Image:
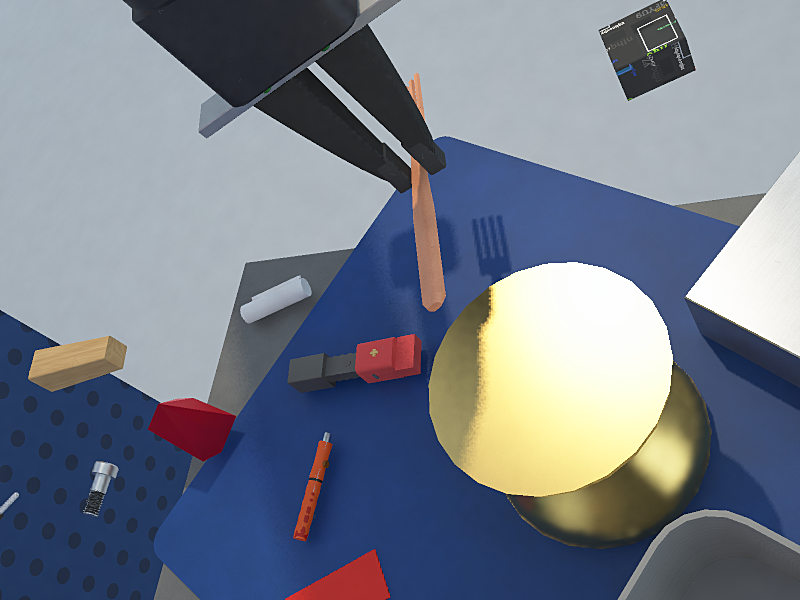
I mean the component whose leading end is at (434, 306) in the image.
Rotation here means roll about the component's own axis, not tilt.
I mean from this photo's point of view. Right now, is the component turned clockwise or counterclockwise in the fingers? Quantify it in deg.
22° counterclockwise

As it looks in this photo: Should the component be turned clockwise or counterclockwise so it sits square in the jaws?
Clockwise

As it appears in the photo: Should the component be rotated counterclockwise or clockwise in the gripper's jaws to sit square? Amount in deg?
22° clockwise

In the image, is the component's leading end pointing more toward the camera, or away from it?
Toward
